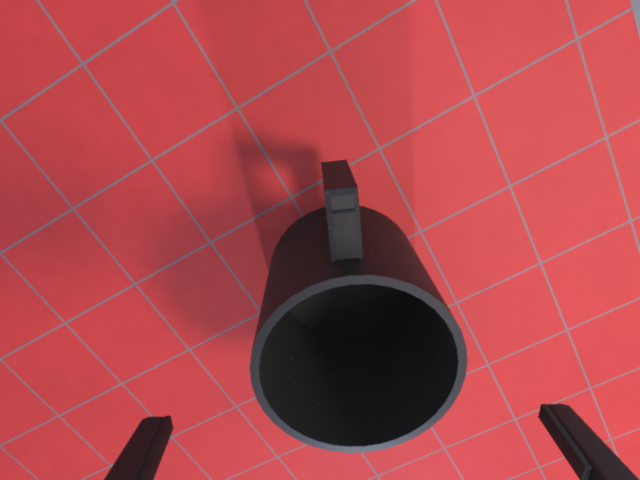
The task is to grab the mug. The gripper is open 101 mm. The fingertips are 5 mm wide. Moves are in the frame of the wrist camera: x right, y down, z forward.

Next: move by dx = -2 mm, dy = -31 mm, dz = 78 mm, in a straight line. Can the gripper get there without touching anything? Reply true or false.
true
